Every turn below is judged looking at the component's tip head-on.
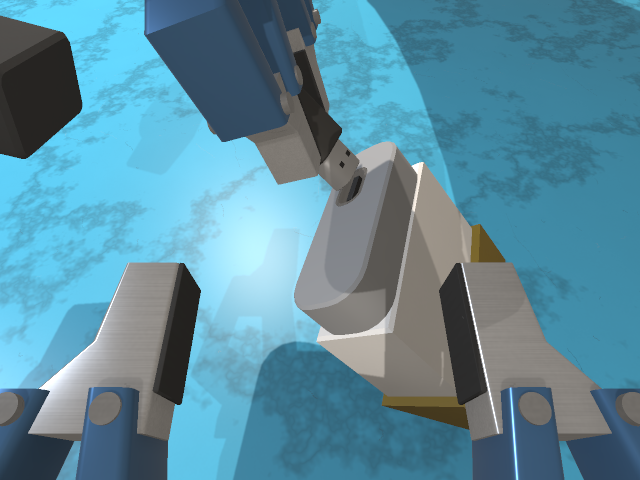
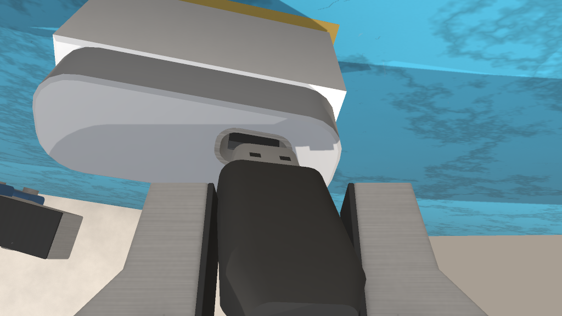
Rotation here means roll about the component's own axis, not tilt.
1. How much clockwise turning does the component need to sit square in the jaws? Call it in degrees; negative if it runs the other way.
12
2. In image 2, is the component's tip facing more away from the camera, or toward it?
away
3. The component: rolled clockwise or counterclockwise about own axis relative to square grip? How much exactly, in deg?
12° counterclockwise
